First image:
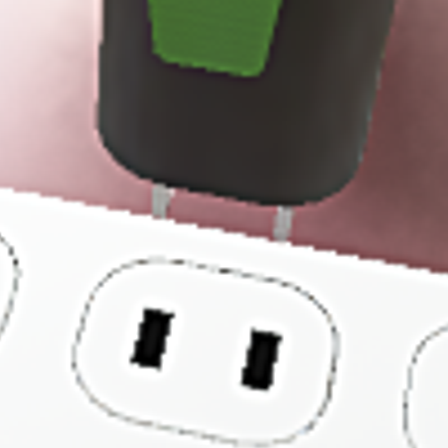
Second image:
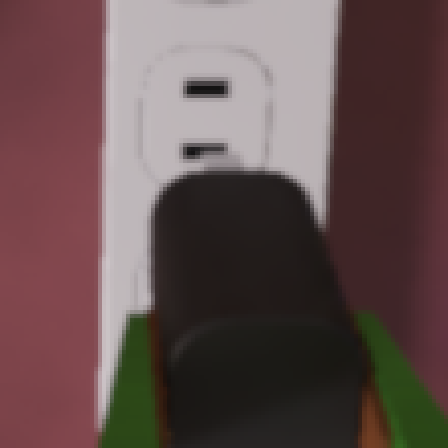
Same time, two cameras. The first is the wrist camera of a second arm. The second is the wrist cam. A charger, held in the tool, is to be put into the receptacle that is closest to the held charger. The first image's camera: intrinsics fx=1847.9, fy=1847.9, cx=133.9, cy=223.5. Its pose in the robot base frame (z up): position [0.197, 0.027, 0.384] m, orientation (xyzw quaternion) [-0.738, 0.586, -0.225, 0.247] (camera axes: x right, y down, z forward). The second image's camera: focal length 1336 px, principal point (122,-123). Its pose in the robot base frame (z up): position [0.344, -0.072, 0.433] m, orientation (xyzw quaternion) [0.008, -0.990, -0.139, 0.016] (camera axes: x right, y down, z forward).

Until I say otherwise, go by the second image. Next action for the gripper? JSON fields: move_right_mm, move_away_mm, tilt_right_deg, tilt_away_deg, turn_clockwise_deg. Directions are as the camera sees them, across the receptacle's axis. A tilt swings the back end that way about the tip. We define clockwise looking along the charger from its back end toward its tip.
{"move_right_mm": 0.0, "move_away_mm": 0.0, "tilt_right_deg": 0, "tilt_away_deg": 0, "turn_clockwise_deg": 0}
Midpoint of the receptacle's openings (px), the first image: (206,349)
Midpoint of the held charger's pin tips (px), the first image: (224,208)
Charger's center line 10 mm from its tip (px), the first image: (232,145)
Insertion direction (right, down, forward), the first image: [-0.04, 0.63, 0.78]
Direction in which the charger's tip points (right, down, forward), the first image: [-0.04, 0.62, 0.78]
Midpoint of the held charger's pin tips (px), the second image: (219,190)
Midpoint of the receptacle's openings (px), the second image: (205,120)
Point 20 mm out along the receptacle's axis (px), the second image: (216,174)
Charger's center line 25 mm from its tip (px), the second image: (237,275)
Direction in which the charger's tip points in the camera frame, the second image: [-0.03, -0.28, 0.96]
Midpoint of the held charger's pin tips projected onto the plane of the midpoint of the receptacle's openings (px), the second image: (205,121)
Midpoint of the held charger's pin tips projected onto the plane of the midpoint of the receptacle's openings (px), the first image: (206,349)
